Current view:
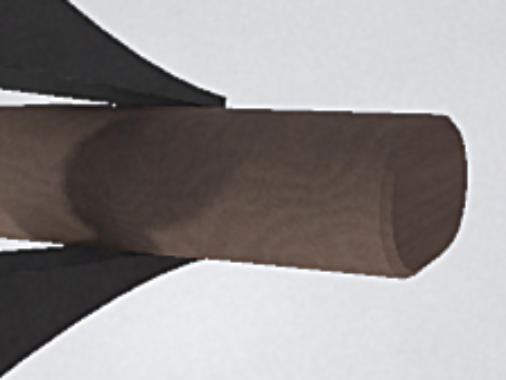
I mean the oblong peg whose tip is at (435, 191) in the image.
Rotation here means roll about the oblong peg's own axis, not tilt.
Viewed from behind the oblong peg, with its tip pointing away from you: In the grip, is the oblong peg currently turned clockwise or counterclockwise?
Clockwise
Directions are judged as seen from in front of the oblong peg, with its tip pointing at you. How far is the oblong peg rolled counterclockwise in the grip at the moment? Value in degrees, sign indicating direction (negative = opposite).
10
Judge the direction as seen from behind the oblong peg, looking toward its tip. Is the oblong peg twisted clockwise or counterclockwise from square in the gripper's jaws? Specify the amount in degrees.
Clockwise, 10°
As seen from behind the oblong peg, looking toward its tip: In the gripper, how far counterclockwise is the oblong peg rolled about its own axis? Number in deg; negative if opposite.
-10
